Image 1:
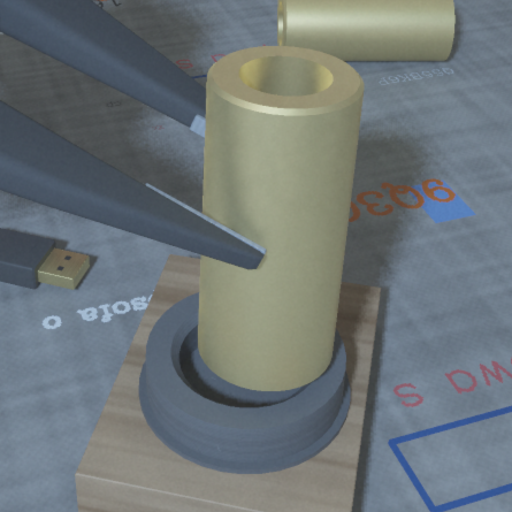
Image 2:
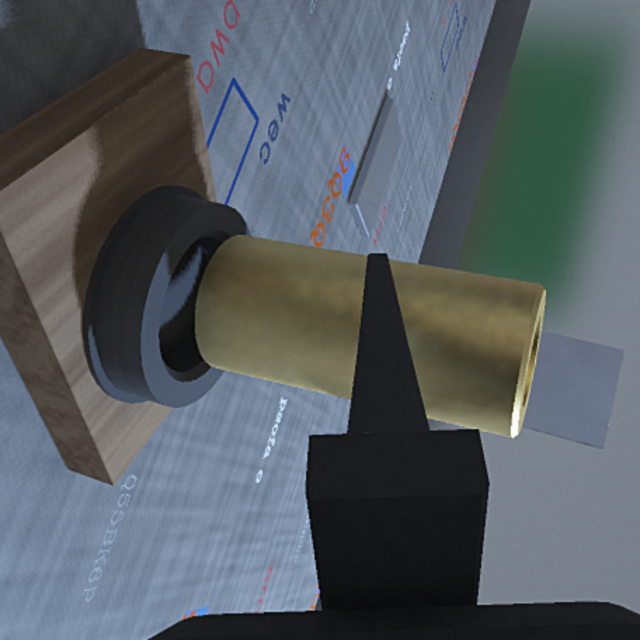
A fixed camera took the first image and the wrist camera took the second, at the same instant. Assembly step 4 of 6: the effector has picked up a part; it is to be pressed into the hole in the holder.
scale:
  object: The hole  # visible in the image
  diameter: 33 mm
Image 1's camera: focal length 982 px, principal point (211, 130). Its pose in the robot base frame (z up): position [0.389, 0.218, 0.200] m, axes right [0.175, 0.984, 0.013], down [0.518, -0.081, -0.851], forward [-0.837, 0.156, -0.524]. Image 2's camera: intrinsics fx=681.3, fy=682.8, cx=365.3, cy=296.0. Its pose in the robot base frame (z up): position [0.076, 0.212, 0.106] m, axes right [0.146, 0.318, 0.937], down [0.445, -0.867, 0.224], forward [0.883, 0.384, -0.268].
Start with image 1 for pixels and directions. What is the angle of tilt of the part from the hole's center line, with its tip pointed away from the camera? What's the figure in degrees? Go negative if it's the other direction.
-3.4
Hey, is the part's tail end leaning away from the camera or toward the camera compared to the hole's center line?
Away
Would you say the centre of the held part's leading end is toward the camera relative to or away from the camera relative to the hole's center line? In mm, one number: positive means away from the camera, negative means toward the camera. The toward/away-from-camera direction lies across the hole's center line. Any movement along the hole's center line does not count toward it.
-2
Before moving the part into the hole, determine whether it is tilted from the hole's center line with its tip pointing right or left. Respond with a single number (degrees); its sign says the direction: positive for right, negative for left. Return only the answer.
-1.0
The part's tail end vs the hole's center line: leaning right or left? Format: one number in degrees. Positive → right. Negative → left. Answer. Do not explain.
1.0
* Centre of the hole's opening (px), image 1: (245, 350)
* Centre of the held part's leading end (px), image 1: (265, 343)
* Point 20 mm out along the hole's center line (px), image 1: (248, 288)
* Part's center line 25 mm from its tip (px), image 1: (271, 259)
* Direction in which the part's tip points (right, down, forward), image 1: [-0.03, 0.88, 0.47]
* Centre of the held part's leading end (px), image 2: (232, 301)
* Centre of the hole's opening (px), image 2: (205, 306)
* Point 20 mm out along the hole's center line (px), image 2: (281, 326)
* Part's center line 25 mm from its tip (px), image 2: (327, 320)
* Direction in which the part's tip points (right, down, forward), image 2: [-0.94, -0.17, 0.30]
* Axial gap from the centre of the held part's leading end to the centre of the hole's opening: 5 mm
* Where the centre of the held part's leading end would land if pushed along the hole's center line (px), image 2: (216, 297)
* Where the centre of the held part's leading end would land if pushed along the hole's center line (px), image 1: (264, 357)
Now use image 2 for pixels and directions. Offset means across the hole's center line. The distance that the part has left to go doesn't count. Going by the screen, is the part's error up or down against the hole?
The error is up on the screen.
